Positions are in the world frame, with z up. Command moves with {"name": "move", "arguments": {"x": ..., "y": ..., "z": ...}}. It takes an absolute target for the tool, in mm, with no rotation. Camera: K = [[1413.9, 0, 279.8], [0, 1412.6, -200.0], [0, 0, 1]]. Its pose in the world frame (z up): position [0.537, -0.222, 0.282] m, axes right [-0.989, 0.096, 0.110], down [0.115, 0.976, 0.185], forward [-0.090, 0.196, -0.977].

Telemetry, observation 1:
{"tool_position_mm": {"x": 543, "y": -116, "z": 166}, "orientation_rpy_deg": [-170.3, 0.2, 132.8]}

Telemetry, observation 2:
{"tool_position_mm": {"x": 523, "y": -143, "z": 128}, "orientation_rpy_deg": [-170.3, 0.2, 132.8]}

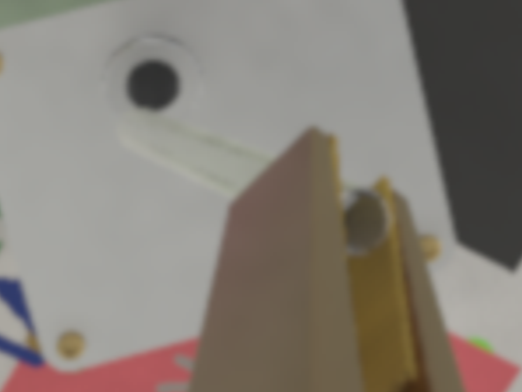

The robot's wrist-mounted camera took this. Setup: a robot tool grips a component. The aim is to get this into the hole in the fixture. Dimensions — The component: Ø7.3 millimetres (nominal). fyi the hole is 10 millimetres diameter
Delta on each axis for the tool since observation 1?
{"x": -20, "y": -27, "z": -38}
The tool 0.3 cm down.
{"name": "move", "arguments": {"x": 523, "y": -143, "z": 125}}
